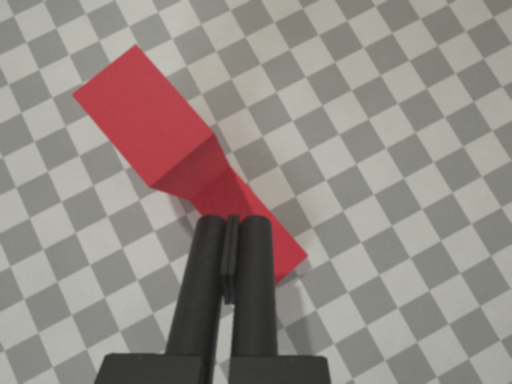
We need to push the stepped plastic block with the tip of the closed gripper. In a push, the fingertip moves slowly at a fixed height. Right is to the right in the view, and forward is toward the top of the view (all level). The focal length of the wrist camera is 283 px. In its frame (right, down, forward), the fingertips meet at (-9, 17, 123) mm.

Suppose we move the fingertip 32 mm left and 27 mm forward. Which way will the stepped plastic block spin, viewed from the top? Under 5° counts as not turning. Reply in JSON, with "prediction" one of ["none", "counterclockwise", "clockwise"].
{"prediction": "clockwise"}

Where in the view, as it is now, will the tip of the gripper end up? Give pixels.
(162, 170)
